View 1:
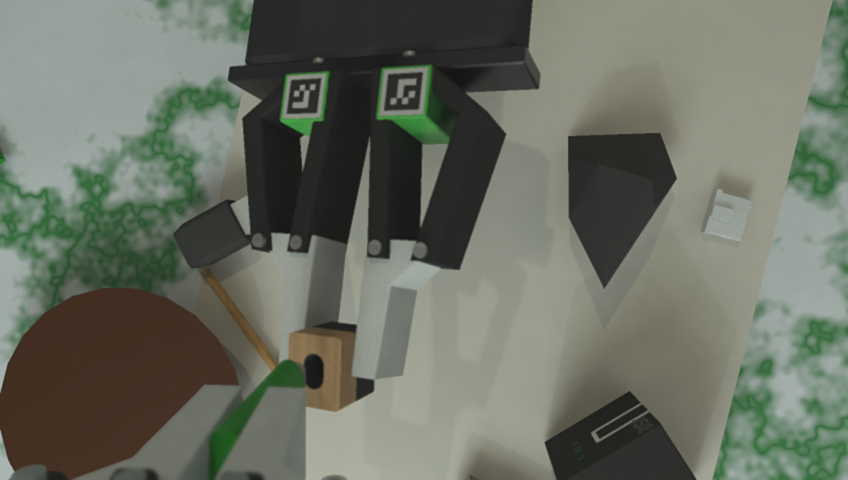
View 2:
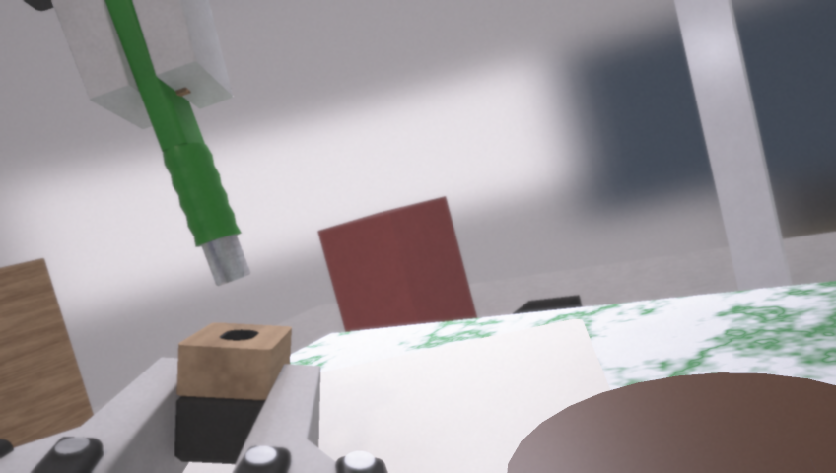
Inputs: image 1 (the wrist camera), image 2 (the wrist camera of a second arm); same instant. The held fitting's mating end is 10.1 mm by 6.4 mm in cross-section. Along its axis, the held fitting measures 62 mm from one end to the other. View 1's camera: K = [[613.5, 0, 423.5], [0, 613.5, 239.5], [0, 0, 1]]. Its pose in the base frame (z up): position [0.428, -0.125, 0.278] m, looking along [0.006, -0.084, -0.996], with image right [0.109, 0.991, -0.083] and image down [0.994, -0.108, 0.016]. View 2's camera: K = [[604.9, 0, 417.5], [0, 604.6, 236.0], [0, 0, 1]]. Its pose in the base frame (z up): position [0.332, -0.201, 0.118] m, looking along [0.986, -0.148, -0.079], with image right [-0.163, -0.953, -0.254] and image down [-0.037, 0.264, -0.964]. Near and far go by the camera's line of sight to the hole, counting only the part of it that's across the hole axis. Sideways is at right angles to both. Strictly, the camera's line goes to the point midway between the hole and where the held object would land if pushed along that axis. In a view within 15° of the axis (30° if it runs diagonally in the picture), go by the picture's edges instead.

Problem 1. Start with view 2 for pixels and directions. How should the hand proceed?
Tilt the held fitting's rear end 22.0° right and 6.8° toward the camera, pivoting on its leading end. Shift the held fitting 1.5 mm right. Then guide it straight in.

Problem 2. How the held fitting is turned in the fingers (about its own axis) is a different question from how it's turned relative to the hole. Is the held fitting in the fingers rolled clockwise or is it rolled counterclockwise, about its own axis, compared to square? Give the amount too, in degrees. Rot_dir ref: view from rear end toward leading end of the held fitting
0.0°
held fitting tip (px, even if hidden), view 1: x=294, y=378
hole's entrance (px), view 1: x=313, y=371
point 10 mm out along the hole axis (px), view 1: x=294, y=379
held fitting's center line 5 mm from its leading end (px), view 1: x=290, y=383
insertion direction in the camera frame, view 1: [0.39, -0.02, 0.92]
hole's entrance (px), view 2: x=239, y=334
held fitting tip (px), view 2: x=234, y=280
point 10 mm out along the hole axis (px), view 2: x=241, y=288
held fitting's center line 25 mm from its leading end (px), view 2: x=192, y=168
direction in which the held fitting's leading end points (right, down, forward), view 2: [0.34, 0.94, 0.05]
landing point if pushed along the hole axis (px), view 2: x=232, y=335
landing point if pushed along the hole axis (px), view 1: x=317, y=369
